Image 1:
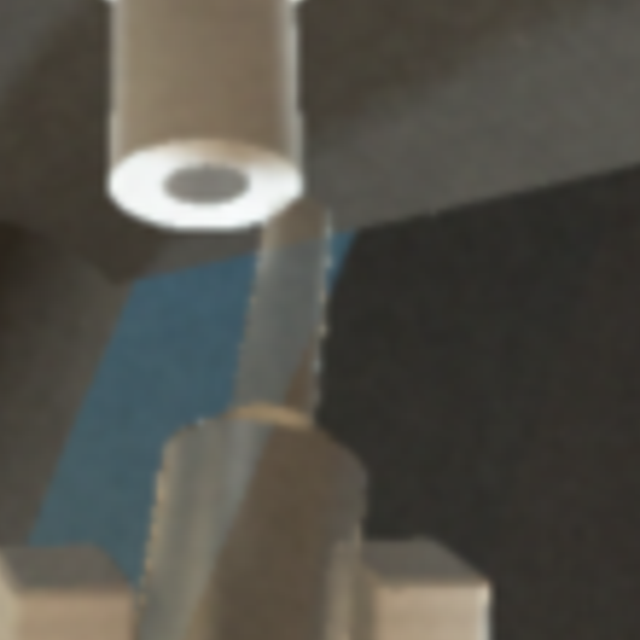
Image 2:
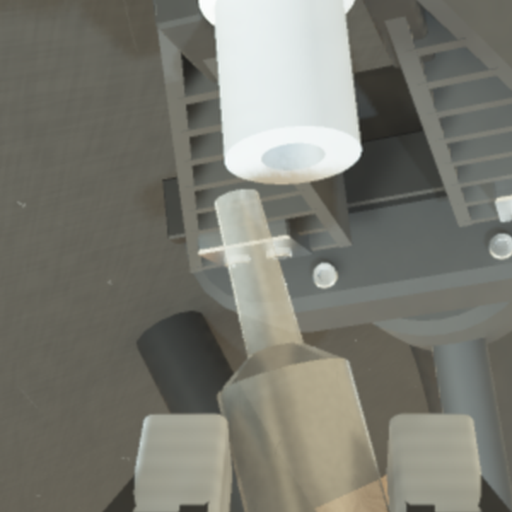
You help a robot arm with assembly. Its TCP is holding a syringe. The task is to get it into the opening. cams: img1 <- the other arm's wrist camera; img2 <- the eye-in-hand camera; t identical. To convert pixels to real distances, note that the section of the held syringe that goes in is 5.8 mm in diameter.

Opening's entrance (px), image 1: (205, 185)
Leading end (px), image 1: (300, 212)
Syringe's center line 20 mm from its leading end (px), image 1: (265, 466)
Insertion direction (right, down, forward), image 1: [0.00, -0.84, 0.54]
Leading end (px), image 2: (236, 198)
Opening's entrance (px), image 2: (293, 156)
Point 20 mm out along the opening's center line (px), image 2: (310, 343)
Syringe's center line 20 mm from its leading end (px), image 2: (283, 380)
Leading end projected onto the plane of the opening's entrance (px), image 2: (234, 173)
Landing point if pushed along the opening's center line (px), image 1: (298, 177)
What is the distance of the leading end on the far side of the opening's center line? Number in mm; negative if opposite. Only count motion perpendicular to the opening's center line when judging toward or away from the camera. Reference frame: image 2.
3.1
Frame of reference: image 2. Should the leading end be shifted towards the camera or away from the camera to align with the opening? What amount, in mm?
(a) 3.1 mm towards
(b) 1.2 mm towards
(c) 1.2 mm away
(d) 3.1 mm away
a
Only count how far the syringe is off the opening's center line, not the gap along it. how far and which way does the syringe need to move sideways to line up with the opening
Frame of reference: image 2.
6.3 mm right
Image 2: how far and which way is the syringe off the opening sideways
6.3 mm left
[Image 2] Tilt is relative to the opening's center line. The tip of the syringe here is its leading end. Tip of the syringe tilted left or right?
Left
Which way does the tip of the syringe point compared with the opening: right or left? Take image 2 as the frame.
Left
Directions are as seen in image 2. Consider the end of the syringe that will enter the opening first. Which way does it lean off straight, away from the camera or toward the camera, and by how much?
Toward the camera, 2°
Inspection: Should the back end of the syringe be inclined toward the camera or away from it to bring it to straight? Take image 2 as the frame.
The back end should be inclined 2° toward the camera.
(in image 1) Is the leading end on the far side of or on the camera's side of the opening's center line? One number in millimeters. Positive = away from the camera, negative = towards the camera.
-1.1
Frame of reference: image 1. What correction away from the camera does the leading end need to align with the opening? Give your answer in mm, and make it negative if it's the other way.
1.1
